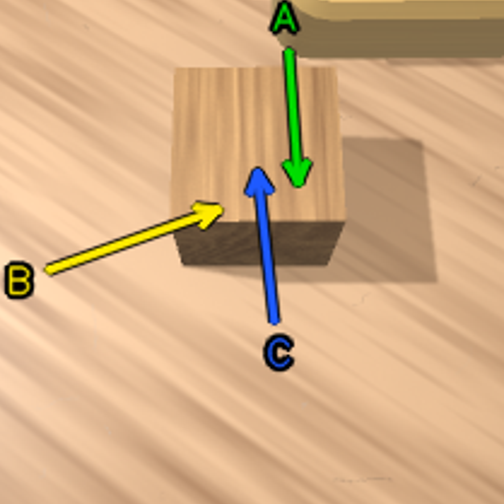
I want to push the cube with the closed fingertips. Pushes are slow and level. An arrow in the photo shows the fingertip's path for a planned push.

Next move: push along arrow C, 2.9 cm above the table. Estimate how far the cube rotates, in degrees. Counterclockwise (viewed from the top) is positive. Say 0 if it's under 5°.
0
